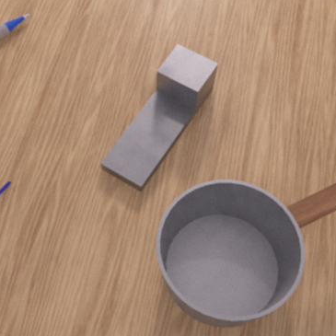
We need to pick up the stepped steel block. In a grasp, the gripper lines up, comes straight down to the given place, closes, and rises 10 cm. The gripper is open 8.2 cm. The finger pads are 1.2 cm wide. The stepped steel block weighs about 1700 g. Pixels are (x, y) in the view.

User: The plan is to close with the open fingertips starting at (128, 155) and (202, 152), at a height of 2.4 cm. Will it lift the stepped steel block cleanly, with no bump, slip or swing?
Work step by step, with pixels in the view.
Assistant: Way in: clear.
Between the pads: nothing. They close 1.0 cm short of it.
Answer: No
